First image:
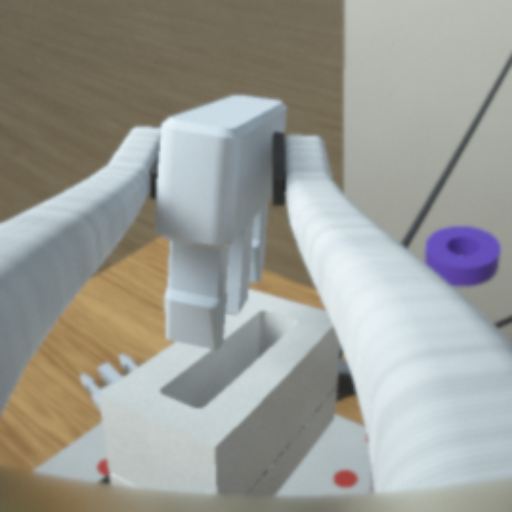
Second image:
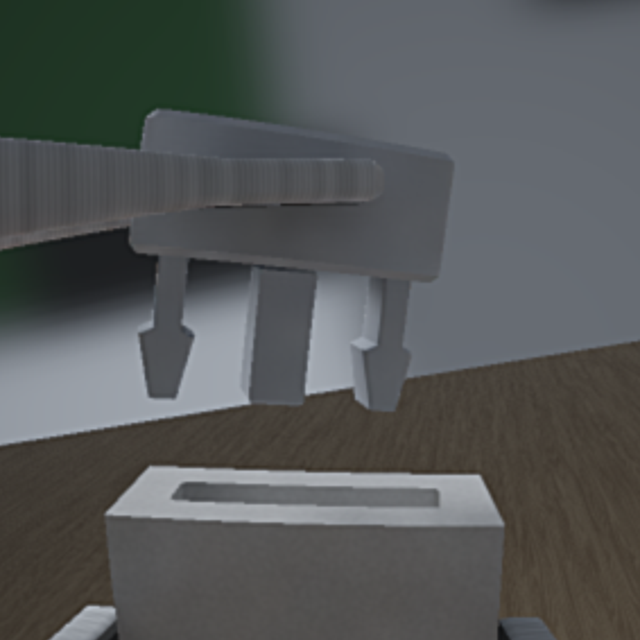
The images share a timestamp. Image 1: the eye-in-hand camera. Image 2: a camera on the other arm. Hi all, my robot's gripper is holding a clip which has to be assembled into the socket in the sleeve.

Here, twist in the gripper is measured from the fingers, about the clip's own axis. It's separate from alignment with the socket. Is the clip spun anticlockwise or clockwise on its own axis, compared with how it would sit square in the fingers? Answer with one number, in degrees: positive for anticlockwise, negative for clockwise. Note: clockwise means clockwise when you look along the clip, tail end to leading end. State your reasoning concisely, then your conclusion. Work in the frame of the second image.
Across its leading end, its midline runs from (147, 391) to (386, 405)
Square in the fingers, that would run from (150, 396) to (378, 400)
So it's rolled about 11° clockwise
Answer: -11
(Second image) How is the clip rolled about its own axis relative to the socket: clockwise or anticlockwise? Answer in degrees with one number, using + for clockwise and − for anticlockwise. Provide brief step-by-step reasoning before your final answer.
Across its leading end, its midline runs from (147, 391) to (386, 405)
Matched to the socket, that would run from (152, 384) to (392, 412)
So it's rolled about 17° anticlockwise
Answer: -17
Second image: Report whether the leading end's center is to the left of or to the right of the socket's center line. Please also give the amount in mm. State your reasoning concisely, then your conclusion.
Leading end at (270, 398), socket at (307, 495)
Gap along the axis ≈ 12.1 mm
Pushed straight in, it lands at (271, 493)
Its miss has a component of 35.7 px to the left
Scale that way ≈ 7.94 px/mm
Offset = 35.7 / 7.94 = 4.5 mm
Answer: left, 4.5 mm
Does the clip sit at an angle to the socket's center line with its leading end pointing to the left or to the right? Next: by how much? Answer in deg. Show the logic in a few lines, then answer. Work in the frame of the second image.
Leading end at (270, 398)
30 mm back along its center line: (299, 150)
If it were straight, that would be at (278, 149)
The difference has a component of 21.5 px to the right
At about 8.34 px/mm, that's 21.5 / 8.34 = 2.6 mm
Its tail end leans asin(2.6 / 30) = 5° that way, so its leading end points to the left
Answer: left, 5 degrees
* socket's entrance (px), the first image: (234, 354)
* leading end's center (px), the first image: (219, 304)
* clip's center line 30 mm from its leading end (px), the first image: (233, 122)
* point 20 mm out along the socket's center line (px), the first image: (236, 252)
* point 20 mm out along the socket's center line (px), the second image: (308, 335)
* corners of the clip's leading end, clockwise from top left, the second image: (147, 385), (378, 398), (396, 411), (148, 398)
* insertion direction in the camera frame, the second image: [-0.05, 0.99, 0.15]
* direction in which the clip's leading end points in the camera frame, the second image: [-0.14, 0.98, 0.13]
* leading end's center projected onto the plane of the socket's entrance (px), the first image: (219, 365)
